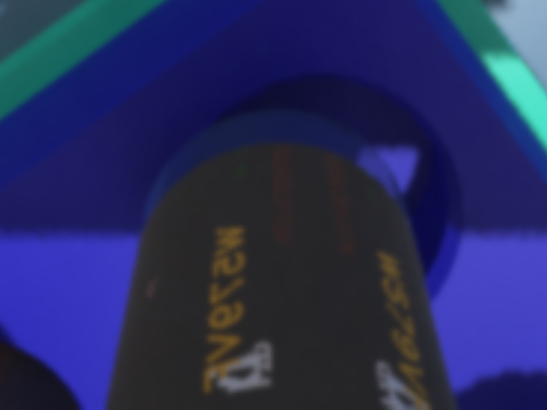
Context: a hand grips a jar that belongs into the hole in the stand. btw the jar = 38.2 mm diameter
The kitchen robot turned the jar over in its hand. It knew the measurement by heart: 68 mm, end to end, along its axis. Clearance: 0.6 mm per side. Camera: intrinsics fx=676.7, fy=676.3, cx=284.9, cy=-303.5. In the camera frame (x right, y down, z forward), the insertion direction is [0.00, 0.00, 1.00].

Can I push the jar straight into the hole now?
No. Tilt the jar's back end 5 deg closer to the camera, pivoting on its leading end. Move the jar 7.1 mm right and 1.8 mm farther from the camera. Then guide it straight in.
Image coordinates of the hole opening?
(322, 214)
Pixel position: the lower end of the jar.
(275, 222)
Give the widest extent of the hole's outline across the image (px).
258
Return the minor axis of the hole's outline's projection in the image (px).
256
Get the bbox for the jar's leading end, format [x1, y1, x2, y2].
[158, 113, 390, 329]
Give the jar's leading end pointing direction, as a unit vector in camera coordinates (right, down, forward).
[-0.03, -0.08, 1.00]
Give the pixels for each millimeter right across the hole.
6.6
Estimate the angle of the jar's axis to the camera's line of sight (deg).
43
